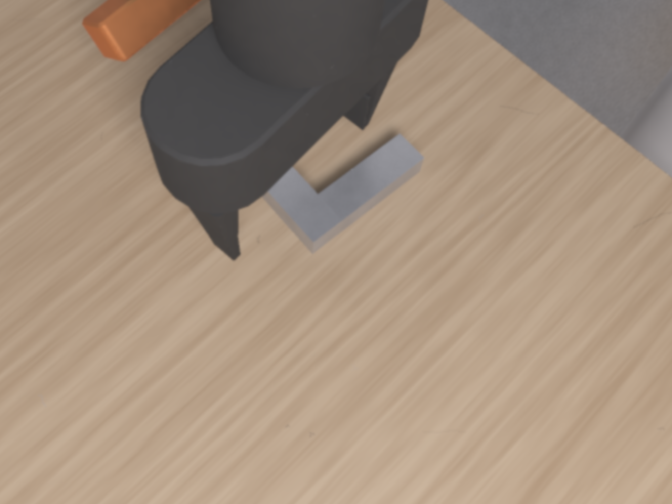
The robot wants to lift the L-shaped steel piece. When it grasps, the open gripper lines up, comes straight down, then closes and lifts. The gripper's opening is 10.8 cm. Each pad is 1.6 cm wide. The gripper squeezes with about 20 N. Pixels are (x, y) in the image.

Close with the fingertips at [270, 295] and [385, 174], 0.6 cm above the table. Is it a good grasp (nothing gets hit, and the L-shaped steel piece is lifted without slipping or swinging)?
No.
